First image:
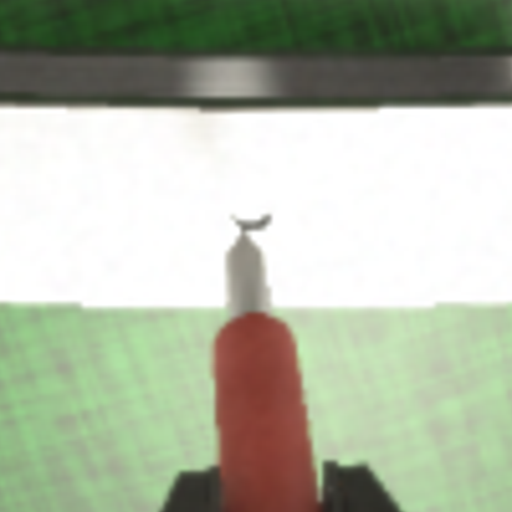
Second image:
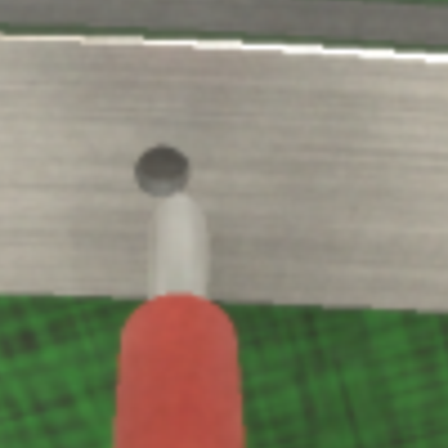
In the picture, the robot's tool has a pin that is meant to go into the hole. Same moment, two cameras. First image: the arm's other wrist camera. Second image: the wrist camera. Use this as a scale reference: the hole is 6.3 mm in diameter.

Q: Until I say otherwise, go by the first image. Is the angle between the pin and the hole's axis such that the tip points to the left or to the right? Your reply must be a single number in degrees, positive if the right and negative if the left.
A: 0
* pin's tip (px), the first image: (241, 233)
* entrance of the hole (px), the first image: (252, 214)
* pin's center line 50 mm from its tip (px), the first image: (260, 408)
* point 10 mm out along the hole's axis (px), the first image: (256, 242)
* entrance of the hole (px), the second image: (162, 172)
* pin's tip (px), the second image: (178, 193)
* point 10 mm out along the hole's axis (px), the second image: (161, 205)
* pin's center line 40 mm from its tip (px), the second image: (178, 371)
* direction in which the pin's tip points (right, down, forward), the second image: [0.00, -0.50, 0.86]
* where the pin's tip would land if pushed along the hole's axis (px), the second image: (178, 171)
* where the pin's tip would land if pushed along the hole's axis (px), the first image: (239, 215)
